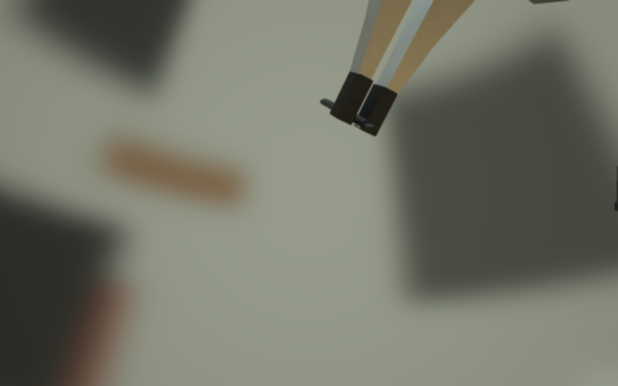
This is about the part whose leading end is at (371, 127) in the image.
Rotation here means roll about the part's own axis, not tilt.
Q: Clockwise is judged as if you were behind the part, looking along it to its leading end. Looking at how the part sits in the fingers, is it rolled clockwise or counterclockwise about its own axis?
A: Clockwise

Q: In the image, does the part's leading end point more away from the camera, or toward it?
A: Toward

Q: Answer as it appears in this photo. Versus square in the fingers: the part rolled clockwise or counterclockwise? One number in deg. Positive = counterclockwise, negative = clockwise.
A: 29.6
